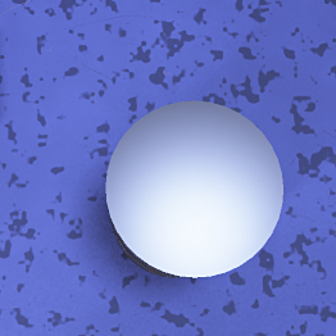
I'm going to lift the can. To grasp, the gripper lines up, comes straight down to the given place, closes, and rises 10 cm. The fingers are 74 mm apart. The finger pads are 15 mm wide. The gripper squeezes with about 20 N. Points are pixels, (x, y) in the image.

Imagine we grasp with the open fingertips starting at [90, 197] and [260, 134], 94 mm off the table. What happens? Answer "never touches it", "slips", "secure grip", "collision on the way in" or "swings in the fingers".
secure grip
